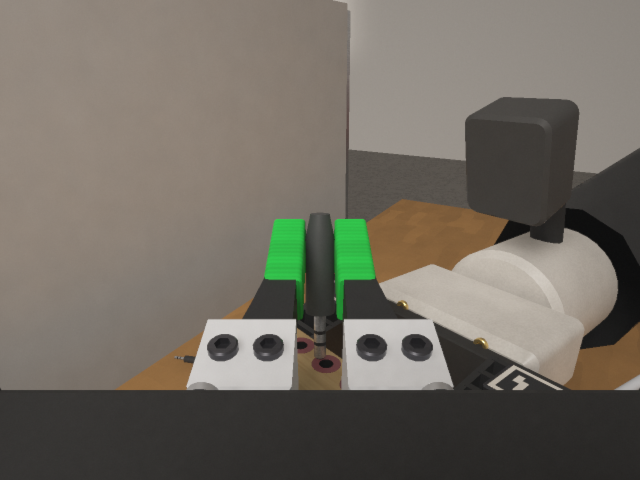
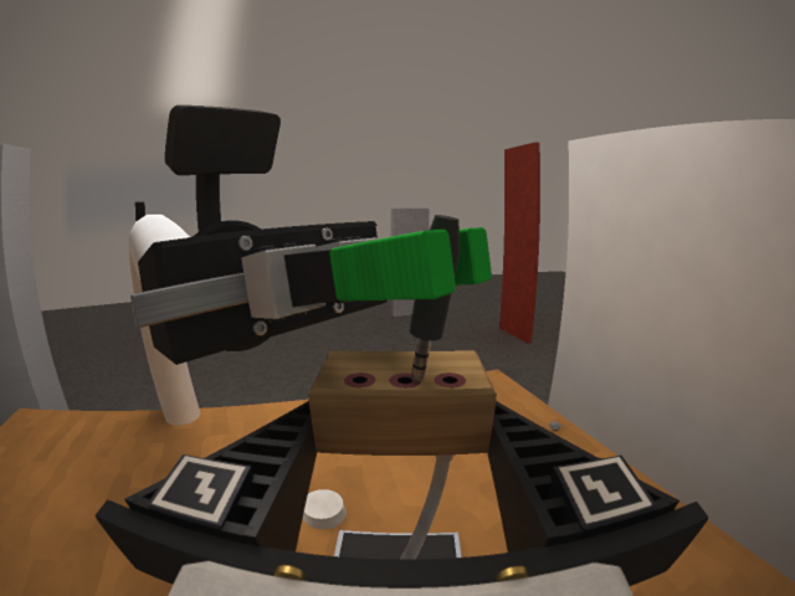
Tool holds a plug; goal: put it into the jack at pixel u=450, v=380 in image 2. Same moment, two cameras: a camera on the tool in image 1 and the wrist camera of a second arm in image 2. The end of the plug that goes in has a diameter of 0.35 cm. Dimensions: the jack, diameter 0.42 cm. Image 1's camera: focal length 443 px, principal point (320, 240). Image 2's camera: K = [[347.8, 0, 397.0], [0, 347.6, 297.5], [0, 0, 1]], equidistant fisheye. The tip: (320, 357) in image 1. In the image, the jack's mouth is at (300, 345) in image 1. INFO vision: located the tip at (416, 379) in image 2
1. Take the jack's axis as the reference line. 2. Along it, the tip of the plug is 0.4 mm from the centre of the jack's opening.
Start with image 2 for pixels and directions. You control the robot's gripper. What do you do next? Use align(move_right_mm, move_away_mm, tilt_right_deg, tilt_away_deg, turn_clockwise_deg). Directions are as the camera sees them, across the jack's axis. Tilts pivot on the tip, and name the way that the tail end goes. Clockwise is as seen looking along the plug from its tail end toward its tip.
align(8.8, 1.1, -9, 6, 0)
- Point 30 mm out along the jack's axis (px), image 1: (299, 255)
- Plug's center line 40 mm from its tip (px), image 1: (319, 221)
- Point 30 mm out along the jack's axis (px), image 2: (455, 266)
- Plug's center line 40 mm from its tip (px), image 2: (445, 227)
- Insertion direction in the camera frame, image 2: [0.00, 0.97, 0.25]
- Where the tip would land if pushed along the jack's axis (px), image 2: (416, 380)
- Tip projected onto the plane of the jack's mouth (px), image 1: (320, 358)
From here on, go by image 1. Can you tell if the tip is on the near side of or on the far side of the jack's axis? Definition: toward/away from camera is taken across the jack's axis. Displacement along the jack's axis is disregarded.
Near side
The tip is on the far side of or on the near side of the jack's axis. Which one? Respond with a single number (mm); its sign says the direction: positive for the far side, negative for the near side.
-7
